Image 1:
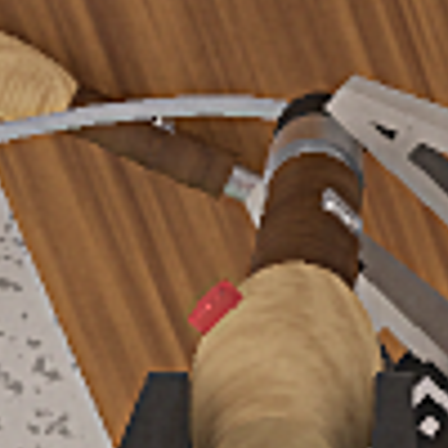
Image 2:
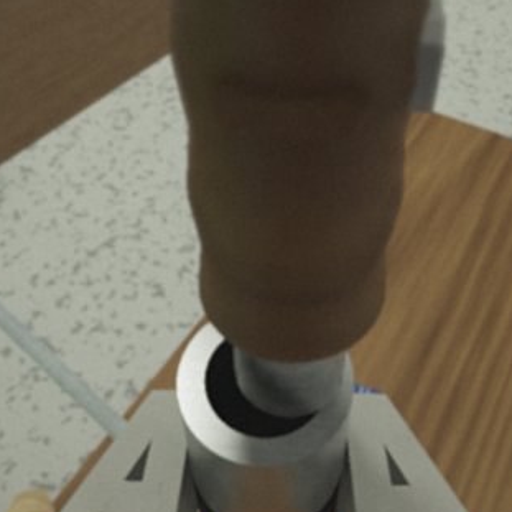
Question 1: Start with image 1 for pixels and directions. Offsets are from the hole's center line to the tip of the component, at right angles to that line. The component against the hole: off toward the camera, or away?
toward the camera
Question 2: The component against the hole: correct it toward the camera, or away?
away
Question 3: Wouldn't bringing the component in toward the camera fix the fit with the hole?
No
